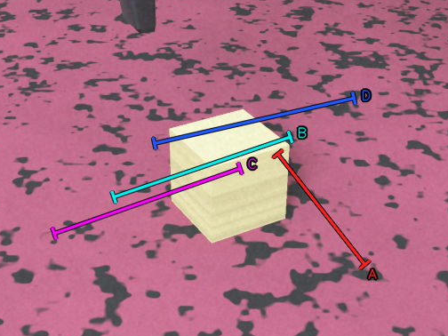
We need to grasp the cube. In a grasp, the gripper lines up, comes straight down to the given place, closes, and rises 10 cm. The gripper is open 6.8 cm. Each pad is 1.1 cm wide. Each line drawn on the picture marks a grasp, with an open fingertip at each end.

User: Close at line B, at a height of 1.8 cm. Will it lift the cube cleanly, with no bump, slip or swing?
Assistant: Yes.
